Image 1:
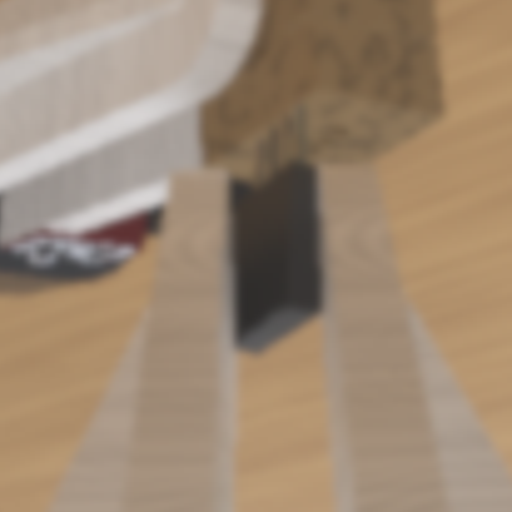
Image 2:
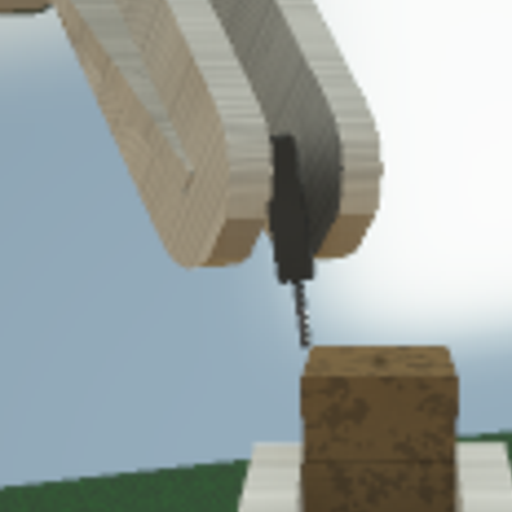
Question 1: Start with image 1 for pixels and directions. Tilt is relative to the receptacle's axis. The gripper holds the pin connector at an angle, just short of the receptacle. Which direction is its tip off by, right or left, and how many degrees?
Right, 4 degrees

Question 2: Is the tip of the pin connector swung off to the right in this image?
Yes.

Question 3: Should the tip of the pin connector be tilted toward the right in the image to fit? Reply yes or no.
no

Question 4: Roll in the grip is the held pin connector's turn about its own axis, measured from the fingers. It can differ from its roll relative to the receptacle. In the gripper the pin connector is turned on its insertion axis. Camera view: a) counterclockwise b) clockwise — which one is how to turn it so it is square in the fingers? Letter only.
a

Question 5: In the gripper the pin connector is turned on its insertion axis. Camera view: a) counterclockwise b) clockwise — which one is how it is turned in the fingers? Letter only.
b

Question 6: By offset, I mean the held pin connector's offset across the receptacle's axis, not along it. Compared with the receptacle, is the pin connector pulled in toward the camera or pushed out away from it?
Pulled in

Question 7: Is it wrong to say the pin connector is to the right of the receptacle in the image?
Yes

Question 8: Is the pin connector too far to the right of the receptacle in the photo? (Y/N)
N

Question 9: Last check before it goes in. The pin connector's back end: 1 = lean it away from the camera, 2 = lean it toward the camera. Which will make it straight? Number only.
1
